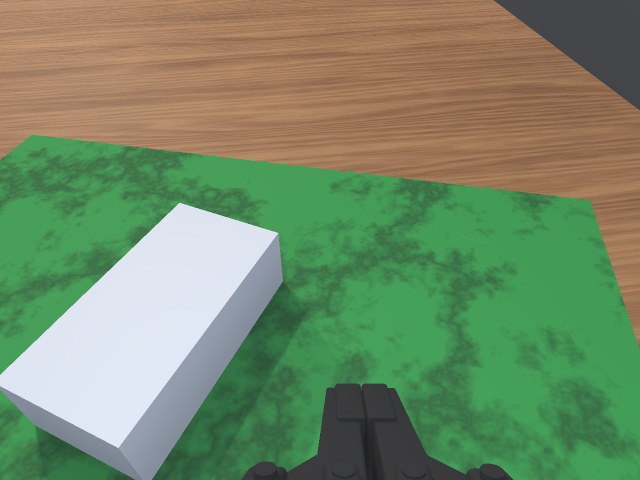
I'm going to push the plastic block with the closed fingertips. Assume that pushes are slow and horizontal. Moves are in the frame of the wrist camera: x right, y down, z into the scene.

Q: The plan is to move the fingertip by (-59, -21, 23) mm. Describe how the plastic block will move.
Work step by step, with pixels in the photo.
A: The push goes from (360, 417) to (180, 328).
In the photo, it goes mostly left.
The center of mass is at (166, 321).
The push's line passes through the center of mass.
Pushing left, through the center of mass, slides it with almost no turn.
Answer: It slides along with almost no turn.

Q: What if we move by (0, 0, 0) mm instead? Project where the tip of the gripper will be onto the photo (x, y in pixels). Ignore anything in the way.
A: (358, 417)
